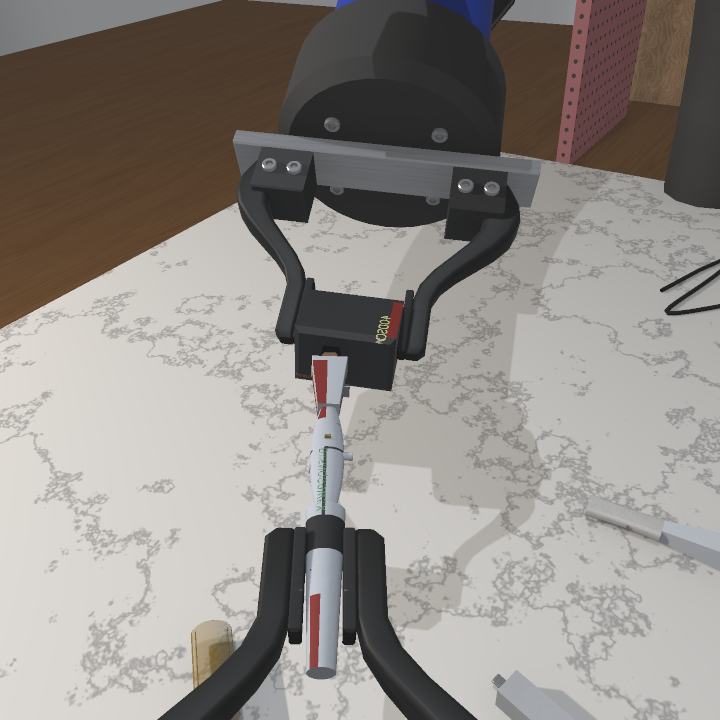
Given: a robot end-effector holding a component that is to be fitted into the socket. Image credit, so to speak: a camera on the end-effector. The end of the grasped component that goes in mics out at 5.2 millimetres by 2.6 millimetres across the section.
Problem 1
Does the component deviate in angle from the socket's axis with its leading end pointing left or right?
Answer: Left
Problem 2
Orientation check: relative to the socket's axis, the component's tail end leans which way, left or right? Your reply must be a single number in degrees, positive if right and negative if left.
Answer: 10
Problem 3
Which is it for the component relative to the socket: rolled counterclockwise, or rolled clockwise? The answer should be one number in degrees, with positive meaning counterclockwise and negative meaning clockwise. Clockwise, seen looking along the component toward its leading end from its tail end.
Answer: 0
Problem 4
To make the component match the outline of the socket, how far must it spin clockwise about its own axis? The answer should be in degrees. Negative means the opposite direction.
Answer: 0
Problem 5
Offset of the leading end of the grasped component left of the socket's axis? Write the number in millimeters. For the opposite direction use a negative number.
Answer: 0.0
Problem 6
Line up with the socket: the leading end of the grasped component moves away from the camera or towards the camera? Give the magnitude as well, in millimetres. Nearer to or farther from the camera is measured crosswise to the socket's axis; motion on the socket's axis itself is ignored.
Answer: Towards, 0.1 mm
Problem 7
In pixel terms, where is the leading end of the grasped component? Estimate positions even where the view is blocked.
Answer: (329, 355)
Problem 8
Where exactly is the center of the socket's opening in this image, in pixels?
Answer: (331, 351)
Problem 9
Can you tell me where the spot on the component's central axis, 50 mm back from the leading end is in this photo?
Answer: (326, 496)
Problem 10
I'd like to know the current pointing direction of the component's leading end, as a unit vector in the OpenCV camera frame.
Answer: [-0.02, -0.59, 0.81]
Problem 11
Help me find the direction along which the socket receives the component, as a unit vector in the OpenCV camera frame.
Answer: [0.16, -0.58, 0.80]
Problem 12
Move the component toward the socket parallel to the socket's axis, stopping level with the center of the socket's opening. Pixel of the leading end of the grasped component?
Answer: (331, 351)
